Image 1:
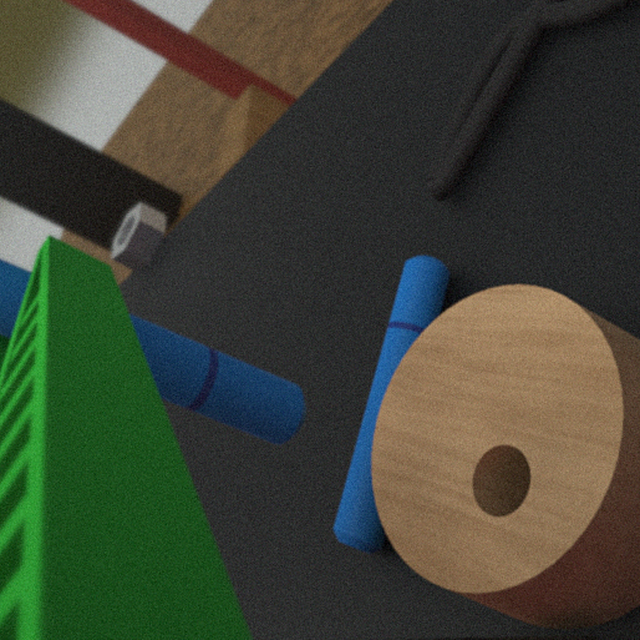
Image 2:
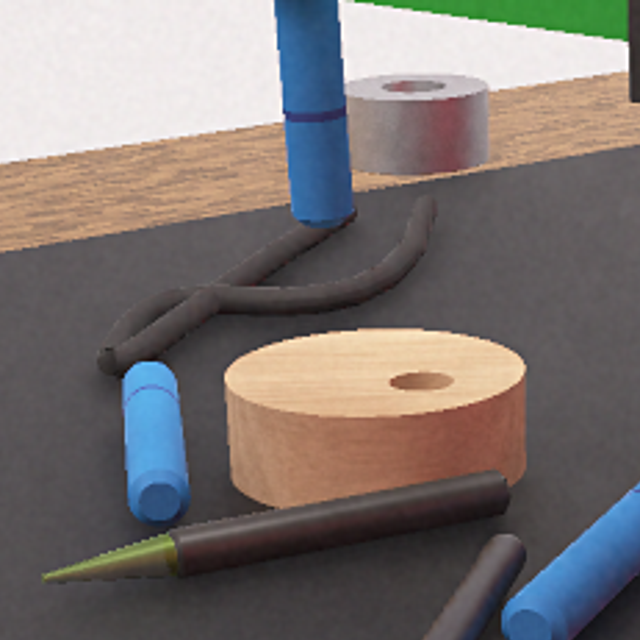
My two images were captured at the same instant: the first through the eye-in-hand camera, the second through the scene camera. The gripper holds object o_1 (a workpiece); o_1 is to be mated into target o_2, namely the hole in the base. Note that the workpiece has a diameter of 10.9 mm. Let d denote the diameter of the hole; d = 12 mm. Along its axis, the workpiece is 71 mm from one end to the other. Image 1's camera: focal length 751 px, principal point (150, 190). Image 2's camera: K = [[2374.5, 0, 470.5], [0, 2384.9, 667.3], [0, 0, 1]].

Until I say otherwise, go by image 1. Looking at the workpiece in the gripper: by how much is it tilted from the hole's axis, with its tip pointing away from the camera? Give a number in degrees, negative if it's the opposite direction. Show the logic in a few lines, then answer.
If it were straight, the workpiece would be seen about 59° from end-on
It's seen about 61° from end-on
Its back end leans 61 - 59 = 2° away from the camera, so its tip points towards the camera
So: -2

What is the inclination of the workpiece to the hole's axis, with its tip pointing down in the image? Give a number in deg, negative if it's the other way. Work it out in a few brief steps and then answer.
Tip at (294, 417)
50 mm back along its center line: (35, 310)
If it were straight, that would be at (41, 299)
The difference has a component of 12.9 px down in the image
At about 6.33 px/mm, that's 12.9 / 6.33 = 2.0 mm
Its back end leans asin(2.0 / 50) = 2° that way, so its tip points up in the image
So: -2

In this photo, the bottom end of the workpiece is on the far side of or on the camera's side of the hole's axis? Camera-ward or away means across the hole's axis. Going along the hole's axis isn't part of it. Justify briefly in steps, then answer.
Image 1: tip at (294, 417), hole at (500, 480)
Image 2: tip at (323, 222), hole at (421, 381)
Let g be the gap along the axis, d the offset away from image 1's camera, and s the offset downward in image 1
s ≈ 5.4 mm
In image 1 it looks 33.0 mm out along the axis: 0.71 g + 0.7 d - 0.02 s = 33.0
In image 2 it looks -16.3 mm across the axis (right is positive): -1.0 d - 0.06 s = -16.3
Solving: g = 30.9 mm, d = 16.0 mm
So: far side
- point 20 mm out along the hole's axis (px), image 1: (408, 435)
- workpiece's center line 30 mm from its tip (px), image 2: (309, 49)
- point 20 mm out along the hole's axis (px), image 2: (418, 273)
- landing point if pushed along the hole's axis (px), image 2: (331, 391)
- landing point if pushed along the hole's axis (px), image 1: (427, 479)

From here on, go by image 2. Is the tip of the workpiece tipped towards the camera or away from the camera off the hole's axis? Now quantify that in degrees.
away, 2°

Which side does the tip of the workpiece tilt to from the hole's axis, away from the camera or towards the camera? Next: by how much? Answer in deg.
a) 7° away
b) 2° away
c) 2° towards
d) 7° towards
b
